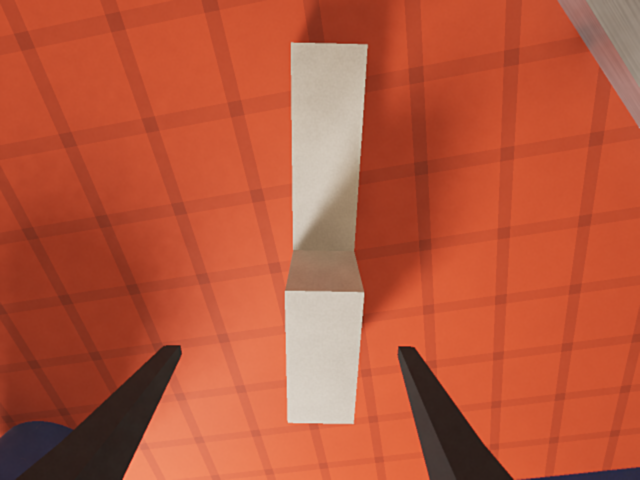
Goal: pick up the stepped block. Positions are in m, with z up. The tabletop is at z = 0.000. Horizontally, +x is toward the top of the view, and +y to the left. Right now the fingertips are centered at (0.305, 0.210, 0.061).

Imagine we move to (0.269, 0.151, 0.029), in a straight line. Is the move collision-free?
No

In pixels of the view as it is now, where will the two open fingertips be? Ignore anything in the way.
(347, 362) and (501, 363)

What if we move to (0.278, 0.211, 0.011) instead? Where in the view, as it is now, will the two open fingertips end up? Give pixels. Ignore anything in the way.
(226, 324) and (367, 325)

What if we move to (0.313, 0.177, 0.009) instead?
(292, 259) and (443, 260)

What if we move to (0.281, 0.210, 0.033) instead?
(215, 348) and (378, 348)

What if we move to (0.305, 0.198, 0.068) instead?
(210, 363) and (440, 364)

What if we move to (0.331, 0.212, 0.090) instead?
(95, 340) and (426, 342)

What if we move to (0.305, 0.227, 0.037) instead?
(163, 308) and (341, 308)

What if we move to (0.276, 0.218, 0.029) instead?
(201, 351) and (357, 351)
